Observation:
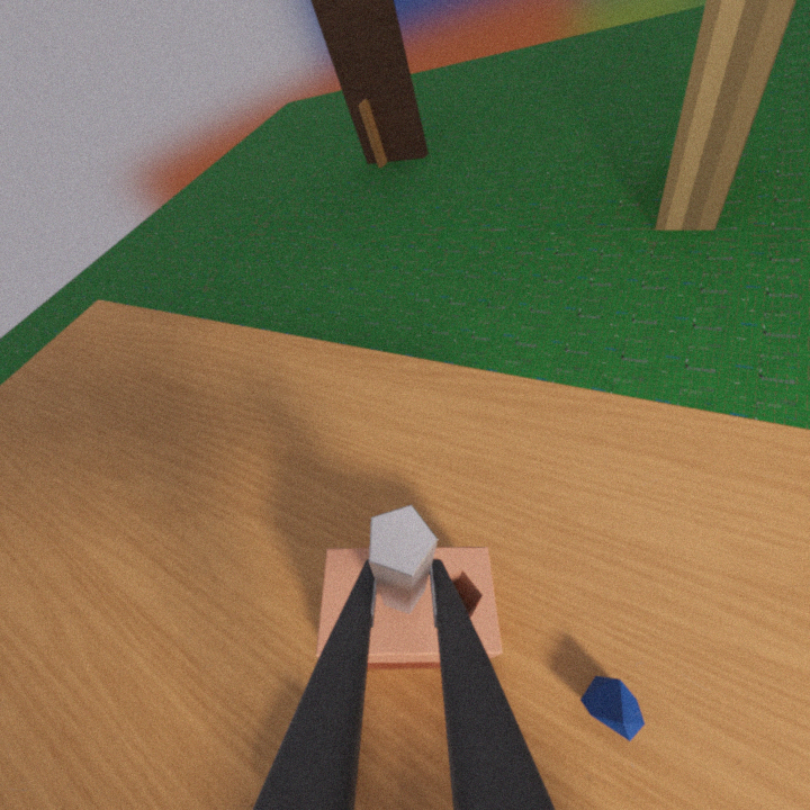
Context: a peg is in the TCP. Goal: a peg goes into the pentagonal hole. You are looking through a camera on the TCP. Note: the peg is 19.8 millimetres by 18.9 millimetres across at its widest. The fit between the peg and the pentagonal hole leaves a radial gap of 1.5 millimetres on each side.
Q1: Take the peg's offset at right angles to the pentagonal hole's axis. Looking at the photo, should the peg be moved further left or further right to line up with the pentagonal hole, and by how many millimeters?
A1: Further right, 25.9 mm
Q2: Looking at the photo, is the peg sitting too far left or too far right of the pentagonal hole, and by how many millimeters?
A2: Too far left, 25.9 mm
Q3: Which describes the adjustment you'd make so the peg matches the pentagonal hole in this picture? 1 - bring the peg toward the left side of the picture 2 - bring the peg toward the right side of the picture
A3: 2
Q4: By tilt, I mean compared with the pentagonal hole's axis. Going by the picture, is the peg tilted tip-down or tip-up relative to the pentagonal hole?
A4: tip-up
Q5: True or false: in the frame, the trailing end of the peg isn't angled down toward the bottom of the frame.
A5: False
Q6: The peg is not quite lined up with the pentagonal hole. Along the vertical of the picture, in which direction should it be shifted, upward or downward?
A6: Downward
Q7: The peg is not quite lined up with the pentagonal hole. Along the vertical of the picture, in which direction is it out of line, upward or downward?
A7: Upward
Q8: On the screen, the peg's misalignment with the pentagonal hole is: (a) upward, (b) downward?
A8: (a) upward
